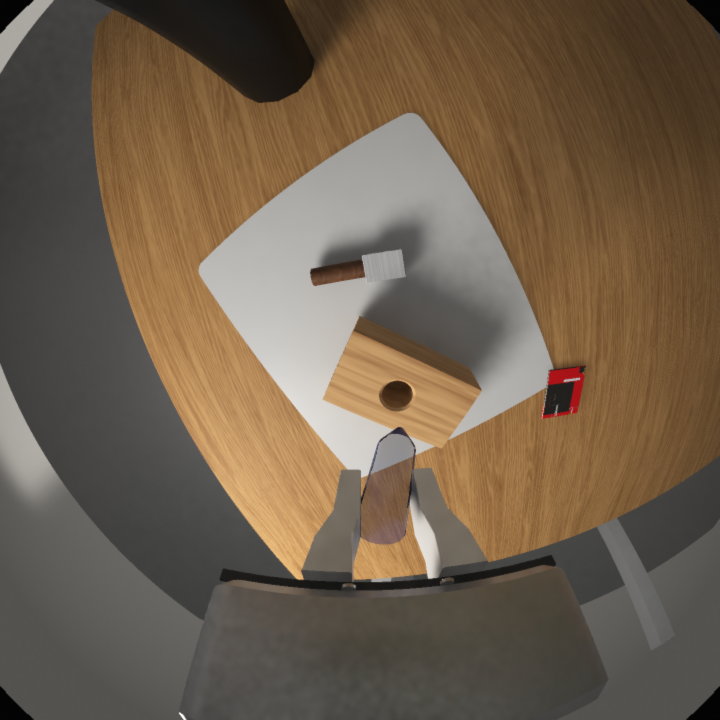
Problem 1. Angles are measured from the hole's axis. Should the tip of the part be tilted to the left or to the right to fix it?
The tip should be tilted to the left.
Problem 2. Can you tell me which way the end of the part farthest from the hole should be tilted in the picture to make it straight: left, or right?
Right
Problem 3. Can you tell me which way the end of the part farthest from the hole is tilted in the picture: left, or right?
Left
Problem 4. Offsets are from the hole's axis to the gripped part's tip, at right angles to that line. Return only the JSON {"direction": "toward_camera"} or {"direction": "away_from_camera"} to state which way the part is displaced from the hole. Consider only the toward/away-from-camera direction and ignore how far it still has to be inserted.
{"direction": "away_from_camera"}
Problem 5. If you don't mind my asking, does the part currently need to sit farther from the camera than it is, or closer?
closer
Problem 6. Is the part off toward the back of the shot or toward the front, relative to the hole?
Toward the back
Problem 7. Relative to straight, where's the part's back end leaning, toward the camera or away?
It's leaning toward the camera.
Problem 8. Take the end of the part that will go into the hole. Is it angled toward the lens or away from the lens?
Away from the lens
